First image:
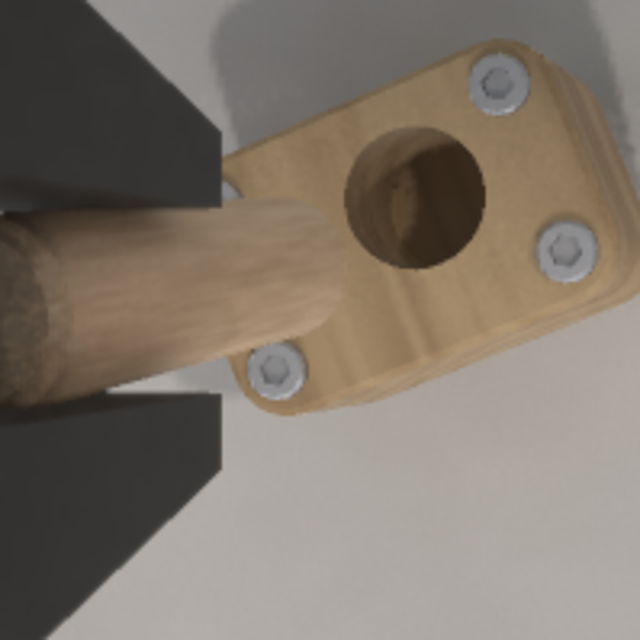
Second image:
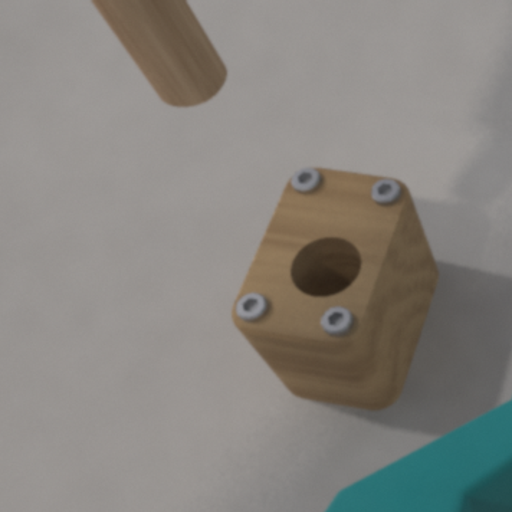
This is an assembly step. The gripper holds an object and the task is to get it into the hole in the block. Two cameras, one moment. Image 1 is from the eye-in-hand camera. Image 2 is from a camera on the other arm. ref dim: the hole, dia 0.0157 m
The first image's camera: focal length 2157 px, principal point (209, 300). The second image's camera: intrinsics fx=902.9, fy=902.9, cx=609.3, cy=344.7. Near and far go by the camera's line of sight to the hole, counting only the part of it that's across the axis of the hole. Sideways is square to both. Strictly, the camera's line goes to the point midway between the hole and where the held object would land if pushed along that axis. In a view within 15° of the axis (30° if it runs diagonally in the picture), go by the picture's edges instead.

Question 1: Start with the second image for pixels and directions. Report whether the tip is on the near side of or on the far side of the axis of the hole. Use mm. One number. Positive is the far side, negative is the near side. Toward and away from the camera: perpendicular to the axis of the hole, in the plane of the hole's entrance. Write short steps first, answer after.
The second image: tip at (195, 85), hole at (326, 266)
The first image: tip at (282, 267), hole at (414, 197)
Let g be the gap along the axis, d the offset away from the second image's camera, and s the offset to the right in the second image
s ≈ -3.9 mm
In the second image it looks 37.3 mm out along the axis: 0.6 g + 0.8 d + 0.01 s = 37.3
In the first image it looks 8.3 mm across the axis (down is positive): 0.98 d - 0.19 s = 8.3
Solving: g = 51.9 mm, d = 7.7 mm
=> 7.7
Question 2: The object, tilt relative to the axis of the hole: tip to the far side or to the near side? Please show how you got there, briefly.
If it were straight, the object would be seen about 49° from end-on
It's seen about 53° from end-on
Its back end leans 53 - 49 = 4° to the far side, so its tip points to the near side
=> near side
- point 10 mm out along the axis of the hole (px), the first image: (392, 193)
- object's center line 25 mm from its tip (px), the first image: (187, 282)
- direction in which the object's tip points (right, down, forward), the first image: [0.31, -0.06, 0.95]
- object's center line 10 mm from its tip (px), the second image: (165, 40)
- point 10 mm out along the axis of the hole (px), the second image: (311, 241)
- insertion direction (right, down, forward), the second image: [0.03, 0.46, 0.89]
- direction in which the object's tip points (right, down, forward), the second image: [0.08, 0.49, 0.87]
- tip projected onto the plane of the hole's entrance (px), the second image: (295, 250)
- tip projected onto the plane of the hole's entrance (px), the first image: (418, 276)
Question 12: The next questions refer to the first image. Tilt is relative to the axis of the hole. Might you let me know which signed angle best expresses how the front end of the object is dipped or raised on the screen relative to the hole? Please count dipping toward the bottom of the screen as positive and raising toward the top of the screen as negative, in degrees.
-4°
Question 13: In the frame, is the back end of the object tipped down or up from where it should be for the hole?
down
